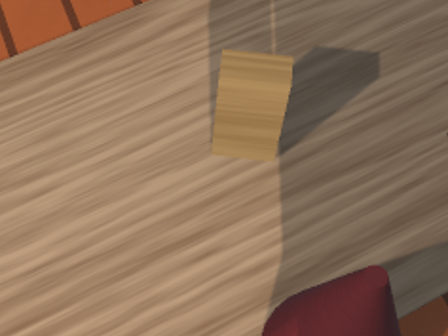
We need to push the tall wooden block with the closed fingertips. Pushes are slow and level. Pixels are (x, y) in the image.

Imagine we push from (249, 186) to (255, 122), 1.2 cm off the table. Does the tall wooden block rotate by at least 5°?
Yes
